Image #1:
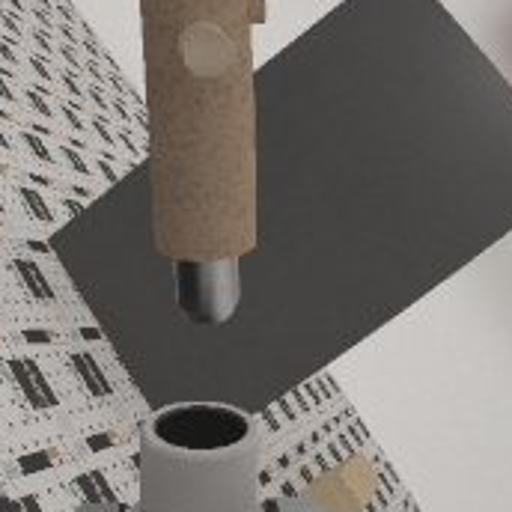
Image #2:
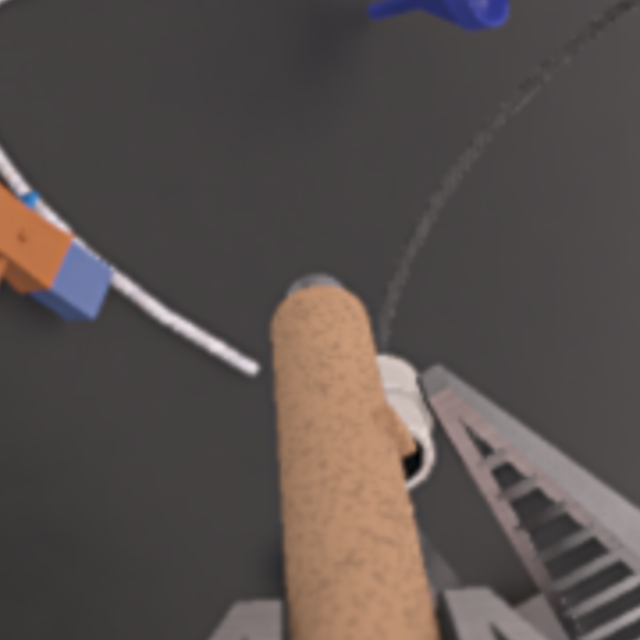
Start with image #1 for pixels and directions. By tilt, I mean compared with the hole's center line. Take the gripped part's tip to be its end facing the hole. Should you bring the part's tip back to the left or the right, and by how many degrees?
The left, 2°
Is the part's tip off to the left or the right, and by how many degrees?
The right, 2°
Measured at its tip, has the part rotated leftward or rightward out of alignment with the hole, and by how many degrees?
Rightward, 2°
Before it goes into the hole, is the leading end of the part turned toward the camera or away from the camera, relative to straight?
away
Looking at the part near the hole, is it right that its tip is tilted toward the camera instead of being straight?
No
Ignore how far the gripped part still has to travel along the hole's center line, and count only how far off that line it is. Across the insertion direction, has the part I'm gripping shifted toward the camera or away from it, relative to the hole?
It has shifted away from the camera.
